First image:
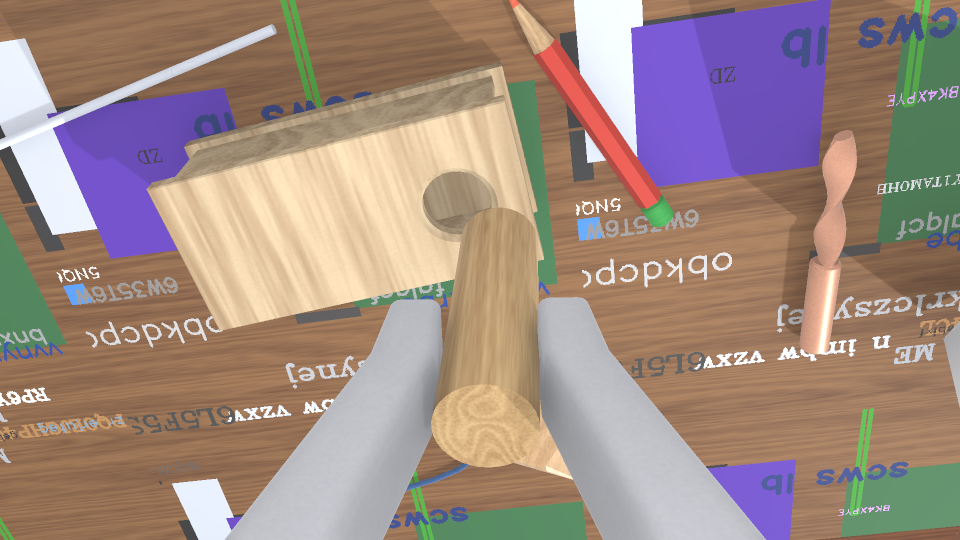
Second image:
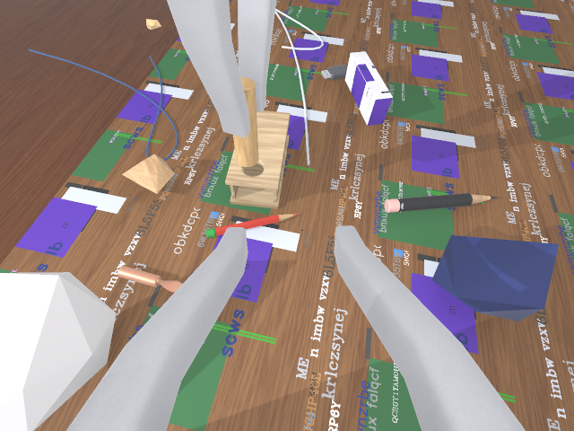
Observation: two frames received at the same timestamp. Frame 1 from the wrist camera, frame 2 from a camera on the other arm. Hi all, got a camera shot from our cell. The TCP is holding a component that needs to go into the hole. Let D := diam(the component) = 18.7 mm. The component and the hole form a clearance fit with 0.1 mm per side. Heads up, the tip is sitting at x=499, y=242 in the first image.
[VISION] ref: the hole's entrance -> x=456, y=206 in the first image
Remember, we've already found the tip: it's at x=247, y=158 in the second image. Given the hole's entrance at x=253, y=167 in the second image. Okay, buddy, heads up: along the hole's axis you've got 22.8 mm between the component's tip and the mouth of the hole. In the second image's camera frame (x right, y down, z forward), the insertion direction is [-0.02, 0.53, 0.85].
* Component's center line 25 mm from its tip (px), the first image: x=495, y=296
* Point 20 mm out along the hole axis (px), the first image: x=454, y=241
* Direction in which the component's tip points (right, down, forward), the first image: [0.06, -0.51, 0.86]
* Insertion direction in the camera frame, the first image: [0.00, -0.51, 0.86]
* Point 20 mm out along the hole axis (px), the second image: x=251, y=151
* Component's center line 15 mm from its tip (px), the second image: x=246, y=145
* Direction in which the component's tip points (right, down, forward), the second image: [-0.04, 0.57, 0.82]
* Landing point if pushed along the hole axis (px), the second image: x=249, y=176
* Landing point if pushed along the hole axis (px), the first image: x=497, y=201

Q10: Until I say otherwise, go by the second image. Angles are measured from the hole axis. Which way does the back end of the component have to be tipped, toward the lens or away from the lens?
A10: Toward the lens

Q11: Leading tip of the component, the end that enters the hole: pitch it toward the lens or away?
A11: Away

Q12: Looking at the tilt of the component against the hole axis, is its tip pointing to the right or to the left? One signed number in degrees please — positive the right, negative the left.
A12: -1

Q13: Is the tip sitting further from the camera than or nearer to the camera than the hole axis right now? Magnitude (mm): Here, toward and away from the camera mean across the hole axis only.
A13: 10.3 mm nearer

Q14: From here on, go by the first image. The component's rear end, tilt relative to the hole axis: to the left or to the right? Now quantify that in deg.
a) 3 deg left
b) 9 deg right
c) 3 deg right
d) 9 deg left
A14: a

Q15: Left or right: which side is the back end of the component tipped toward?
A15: Left

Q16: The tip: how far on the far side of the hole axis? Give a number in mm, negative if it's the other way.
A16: -1.5

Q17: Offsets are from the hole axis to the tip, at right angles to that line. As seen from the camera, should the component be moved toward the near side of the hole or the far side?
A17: far
